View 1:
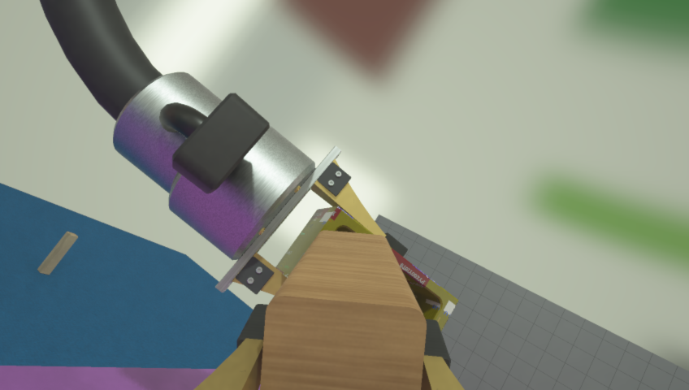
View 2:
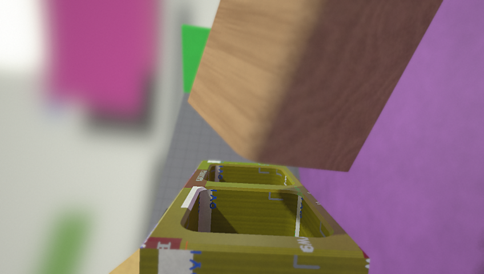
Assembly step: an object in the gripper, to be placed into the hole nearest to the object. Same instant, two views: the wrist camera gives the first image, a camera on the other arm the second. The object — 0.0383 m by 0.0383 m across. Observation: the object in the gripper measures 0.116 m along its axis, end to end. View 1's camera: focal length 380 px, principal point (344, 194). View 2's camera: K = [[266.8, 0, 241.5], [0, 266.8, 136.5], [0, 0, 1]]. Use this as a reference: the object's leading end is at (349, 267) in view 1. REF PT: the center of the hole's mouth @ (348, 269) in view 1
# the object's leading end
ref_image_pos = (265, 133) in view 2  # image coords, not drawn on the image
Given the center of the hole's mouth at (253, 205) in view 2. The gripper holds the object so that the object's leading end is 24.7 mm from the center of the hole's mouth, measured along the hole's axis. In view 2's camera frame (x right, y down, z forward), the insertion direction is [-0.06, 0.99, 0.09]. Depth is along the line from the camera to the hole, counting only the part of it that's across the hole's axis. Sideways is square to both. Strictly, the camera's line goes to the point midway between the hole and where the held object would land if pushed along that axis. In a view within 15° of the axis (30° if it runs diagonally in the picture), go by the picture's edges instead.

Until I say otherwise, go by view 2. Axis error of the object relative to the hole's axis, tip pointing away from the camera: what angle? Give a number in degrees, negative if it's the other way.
11

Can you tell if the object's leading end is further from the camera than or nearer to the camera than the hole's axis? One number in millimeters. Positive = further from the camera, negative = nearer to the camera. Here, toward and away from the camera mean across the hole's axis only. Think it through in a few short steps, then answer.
View 2: tip at (265, 133), hole at (253, 205)
View 1: tip at (349, 267), hole at (348, 269)
Let g be the gap along the axis, d the offset away from view 2's camera, and s the offset to the right in view 2
s ≈ 2.2 mm
In view 2 it looks 20.6 mm out along the axis: 0.94 g + 0.33 d = 20.6
In view 1 it looks 0.6 mm out along the axis: 0.34 g + 0.87 d - 0.35 s = 0.6
Solving: g = 24.8 mm, d = -8.1 mm
=> -8.1

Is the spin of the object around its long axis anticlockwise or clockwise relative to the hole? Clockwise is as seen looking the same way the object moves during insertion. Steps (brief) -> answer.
Across its tip, its midline runs from (207, 122) to (308, 141)
Matched to the hole, that would run from (203, 110) to (325, 156)
So it's rolled about 32° anticlockwise
=> Anticlockwise

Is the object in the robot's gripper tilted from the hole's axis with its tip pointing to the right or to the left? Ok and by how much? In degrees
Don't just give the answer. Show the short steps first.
Tip at (265, 133)
30 mm back along its center line: (309, 30)
If it were straight, that would be at (272, 27)
The difference has a component of 35.8 px to the right
At about 3.74 px/mm, that's 35.8 / 3.74 = 9.6 mm
Its tail end leans asin(9.6 / 30) = 19° that way, so its tip points to the left
=> 19 degrees left

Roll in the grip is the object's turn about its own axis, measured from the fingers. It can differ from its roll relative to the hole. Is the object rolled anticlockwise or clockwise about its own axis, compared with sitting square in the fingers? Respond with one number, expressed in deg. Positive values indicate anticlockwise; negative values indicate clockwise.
0

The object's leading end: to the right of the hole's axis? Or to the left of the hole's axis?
Right

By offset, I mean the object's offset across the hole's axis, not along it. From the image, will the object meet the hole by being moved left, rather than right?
Yes
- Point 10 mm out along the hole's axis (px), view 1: (353, 271)
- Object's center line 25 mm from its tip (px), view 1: (348, 279)
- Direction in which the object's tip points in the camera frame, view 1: [0.03, -0.04, 1.00]
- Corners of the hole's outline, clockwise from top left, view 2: (201, 186), (299, 191), (335, 236), (180, 229)
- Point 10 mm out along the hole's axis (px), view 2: (255, 176)
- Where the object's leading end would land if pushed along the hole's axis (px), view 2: (260, 215)
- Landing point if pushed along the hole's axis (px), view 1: (336, 263)

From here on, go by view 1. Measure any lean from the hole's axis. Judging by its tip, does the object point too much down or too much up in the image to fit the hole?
up

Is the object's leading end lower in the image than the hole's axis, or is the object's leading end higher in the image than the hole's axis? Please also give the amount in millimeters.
1.1 mm higher

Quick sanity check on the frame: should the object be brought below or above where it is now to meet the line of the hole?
Below
